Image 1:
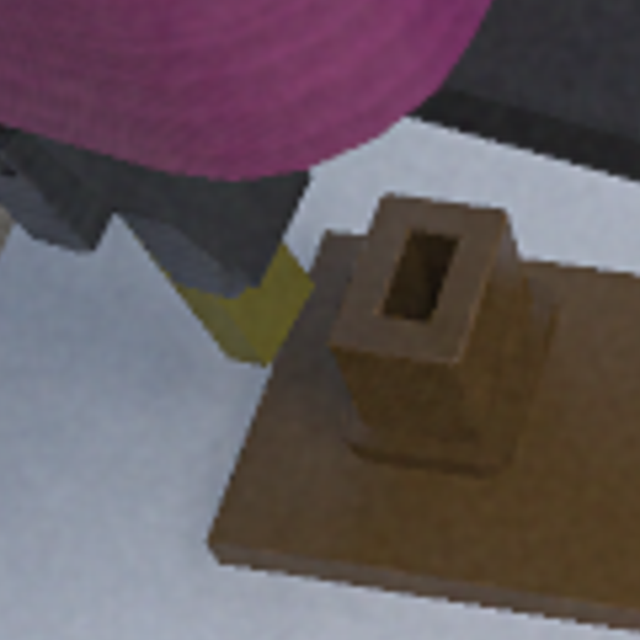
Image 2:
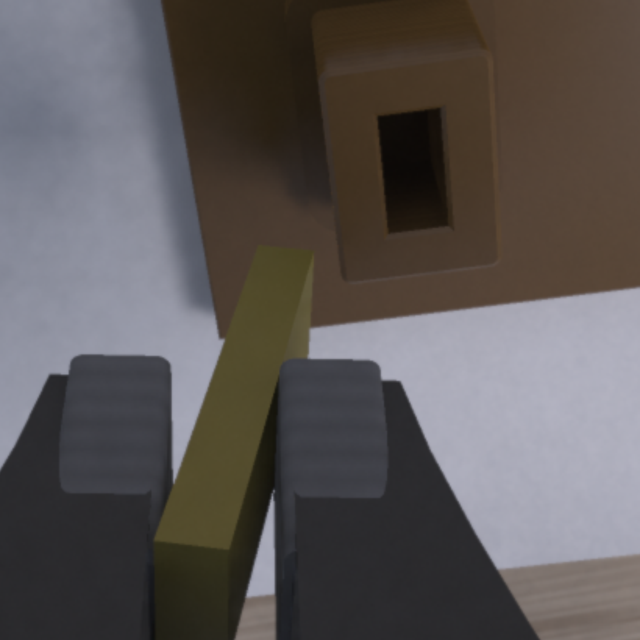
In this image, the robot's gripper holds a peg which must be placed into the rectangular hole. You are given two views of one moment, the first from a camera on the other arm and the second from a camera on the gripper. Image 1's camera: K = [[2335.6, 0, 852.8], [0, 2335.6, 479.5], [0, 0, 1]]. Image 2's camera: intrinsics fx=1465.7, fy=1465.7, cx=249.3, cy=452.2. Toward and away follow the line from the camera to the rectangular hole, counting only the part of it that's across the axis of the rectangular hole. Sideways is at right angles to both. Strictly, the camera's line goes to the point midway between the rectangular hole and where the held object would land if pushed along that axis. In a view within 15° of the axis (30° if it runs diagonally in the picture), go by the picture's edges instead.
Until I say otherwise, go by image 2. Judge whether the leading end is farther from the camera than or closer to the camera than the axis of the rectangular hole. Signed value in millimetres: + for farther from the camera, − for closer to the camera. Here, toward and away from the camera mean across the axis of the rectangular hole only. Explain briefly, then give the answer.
Image 2: leading end at [284, 300], rectangular hole at [414, 174]
Image 1: leading end at [271, 322], rectangular hole at [418, 274]
Let g be the gap along the axis, d the offset away from image 2's camera, and s the offset to the right in image 2
s ≈ -10.7 mm
In image 2 it looks 6.6 mm out along the axis: 0.4 g + 0.91 d + 0.11 s = 6.6
In image 1 it looks 0.0 mm out along the axis: 0.61 g - 0.68 d - 0.41 s = 0.0
Solving: g = 1.6 mm, d = 7.9 mm
Final answer: 7.9

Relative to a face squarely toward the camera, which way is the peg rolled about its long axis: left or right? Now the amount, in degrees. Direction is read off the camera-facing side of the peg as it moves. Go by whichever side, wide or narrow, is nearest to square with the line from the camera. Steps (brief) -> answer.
Across its leading end, its midline runs from [256, 297] to [311, 303]
Square to the camera, that would run from [257, 292] to [310, 308]
So it's rolled about 13° left
Final answer: Left, 13°

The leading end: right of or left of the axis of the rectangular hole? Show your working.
Leading end at [284, 300], rectangular hole at [414, 174]
Gap along the axis ≈ 1.6 mm
Pushed straight in, it lands at [283, 290]
Its miss has a component of 145.0 px left
Scale that way ≈ 13.51 px/mm
Offset = 145.0 / 13.51 = 10.7 mm
Final answer: Left

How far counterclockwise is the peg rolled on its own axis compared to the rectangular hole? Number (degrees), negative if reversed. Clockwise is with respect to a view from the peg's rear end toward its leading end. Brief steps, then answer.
Across its leading end, its midline runs from [256, 297] to [311, 303]
Matched to the rectangular hole, that would run from [257, 301] to [311, 299]
So it's rolled about 9° clockwise
Final answer: -9

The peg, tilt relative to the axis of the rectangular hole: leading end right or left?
Right
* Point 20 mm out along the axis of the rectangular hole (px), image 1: [368, 131]
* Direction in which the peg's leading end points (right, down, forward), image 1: [0.21, 0.52, 0.83]
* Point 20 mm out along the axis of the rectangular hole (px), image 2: [445, 304]
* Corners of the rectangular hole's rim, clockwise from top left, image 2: [377, 117], [441, 109], [449, 228], [388, 235]
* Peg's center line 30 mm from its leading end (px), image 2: [209, 547]
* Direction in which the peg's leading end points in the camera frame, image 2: [0.17, -0.57, 0.81]
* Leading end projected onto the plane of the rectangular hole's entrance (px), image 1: [276, 332]

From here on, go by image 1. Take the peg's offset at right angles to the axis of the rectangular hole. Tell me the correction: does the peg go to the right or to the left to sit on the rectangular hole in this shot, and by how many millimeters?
To the right, 13.3 millimeters
